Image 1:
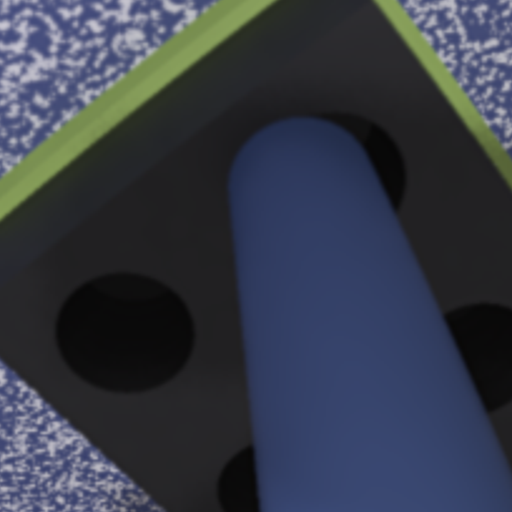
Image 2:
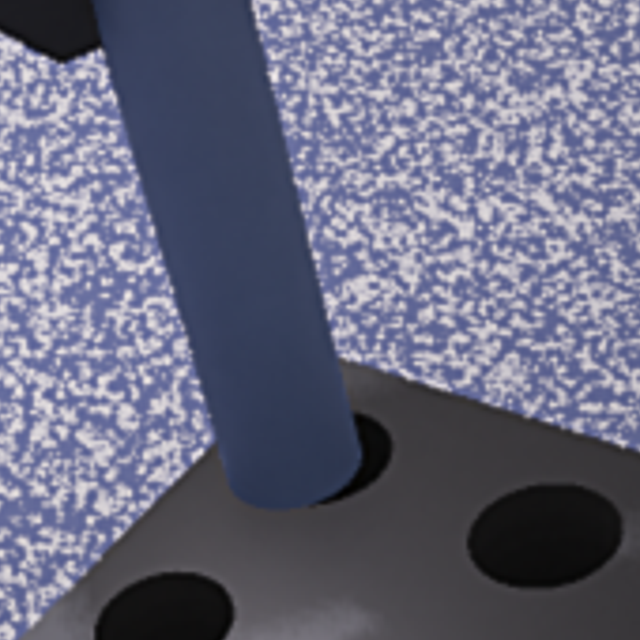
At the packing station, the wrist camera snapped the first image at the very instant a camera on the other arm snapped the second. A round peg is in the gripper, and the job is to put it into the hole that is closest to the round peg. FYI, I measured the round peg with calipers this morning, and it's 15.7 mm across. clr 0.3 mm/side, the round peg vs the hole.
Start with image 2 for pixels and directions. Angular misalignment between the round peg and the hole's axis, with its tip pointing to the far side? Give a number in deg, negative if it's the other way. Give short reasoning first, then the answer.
Tip at [293, 464]
50 mm back along its center line: [198, 107]
If it were straight, that would be at [202, 116]
The difference has a component of 10.3 px to the far side
At about 5.31 px/mm, that's 10.3 / 5.31 = 1.9 mm
Its back end leans asin(1.9 / 50) = 2° that way, so its tip points to the near side
Final answer: -2
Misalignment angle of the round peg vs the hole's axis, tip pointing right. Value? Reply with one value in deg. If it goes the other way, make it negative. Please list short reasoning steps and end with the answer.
Tip at [293, 464]
50 mm back along its center line: [198, 107]
If it were straight, that would be at [202, 116]
The difference has a component of 2.0 px left
At about 9.91 px/mm, that's 2.0 / 9.91 = 0.2 mm
Its back end leans asin(0.2 / 50) = 0° that way
Final answer: 0
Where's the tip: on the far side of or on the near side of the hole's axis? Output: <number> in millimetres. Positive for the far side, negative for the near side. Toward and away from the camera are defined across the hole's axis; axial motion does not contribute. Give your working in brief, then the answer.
Image 2: tip at [293, 464], hole at [322, 457]
Image 1: tip at [301, 186], hole at [332, 183]
Let g be the gap along the axis, d the offset away from image 2's camera, and s the offset to the right in image 2
s ≈ -3.5 mm
In image 2 it looks 0.0 mm out along the axis: 0.75 g + 0.67 d + 0.01 s = 0.0
In image 1 it looks -0.6 mm out along the axis: 0.4 g - 0.84 d + 0.37 s = -0.6
Solving: g = 0.6 mm, d = -0.6 mm
Final answer: -0.6
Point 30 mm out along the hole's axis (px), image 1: [376, 320]
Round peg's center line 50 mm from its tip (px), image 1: [373, 452]
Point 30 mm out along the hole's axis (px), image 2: [273, 258]
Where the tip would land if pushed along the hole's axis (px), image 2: [294, 467]
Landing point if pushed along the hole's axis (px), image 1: [300, 185]
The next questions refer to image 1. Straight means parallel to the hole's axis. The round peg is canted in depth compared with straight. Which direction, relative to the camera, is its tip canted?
Away from the camera
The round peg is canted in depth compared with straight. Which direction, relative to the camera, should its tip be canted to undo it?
Toward the camera
